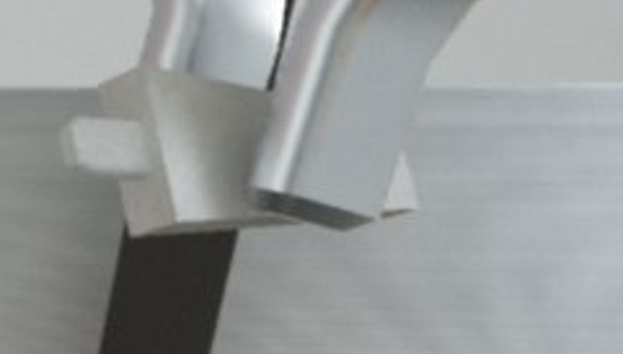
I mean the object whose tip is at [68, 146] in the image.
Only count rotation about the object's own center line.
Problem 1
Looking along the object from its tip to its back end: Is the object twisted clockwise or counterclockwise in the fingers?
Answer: Counterclockwise
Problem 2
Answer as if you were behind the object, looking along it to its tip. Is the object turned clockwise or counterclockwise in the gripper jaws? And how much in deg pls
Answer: 27 degrees clockwise
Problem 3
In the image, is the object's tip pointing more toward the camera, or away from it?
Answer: Toward
